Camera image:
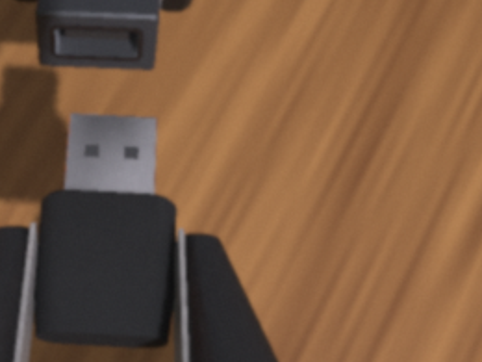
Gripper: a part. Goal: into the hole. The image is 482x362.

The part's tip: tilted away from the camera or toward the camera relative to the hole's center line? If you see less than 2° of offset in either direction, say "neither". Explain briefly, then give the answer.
If it were straight, the part would be seen about 47° from end-on
It's seen about 61° from end-on
Its rear end leans 61 - 47 = 14° away from the camera, so its tip points toward the camera
=> Toward
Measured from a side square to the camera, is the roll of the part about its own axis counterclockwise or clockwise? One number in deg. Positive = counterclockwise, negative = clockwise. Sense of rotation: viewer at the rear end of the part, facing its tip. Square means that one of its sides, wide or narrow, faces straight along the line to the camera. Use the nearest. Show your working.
Across its tip, its midline runs from [70, 120] to [156, 124]
Square to the camera, that would run from [70, 120] to [156, 124]
So it's rolled about 0°
=> 0
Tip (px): [113, 122]
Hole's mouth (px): [96, 43]
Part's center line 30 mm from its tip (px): [101, 333]
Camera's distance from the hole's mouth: 11.6 cm
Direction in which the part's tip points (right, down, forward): [0.05, -0.94, 0.33]
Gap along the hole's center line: 16.1 mm
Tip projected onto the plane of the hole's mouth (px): [116, 42]
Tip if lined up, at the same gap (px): [91, 123]
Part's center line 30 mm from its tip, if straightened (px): [105, 314]
